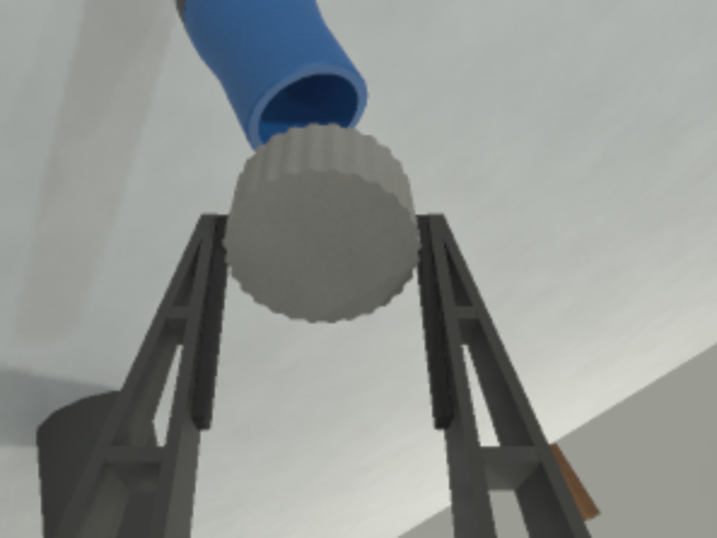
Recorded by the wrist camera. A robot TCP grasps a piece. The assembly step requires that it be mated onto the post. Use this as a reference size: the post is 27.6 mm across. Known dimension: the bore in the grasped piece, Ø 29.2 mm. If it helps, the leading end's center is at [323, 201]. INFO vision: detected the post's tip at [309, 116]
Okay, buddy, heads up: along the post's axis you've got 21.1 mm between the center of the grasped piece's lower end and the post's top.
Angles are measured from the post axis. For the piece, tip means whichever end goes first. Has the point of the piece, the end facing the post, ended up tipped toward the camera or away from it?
Away from it
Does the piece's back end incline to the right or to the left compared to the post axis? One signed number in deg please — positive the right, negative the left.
-16
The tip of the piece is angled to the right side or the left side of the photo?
It is angled to the right side.
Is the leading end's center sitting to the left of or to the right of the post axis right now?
Left
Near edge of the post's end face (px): [288, 76]
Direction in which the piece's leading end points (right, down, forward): [0.02, -0.52, 0.86]
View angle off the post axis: 49°
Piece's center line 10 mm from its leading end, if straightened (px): [345, 242]
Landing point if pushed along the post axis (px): [283, 126]
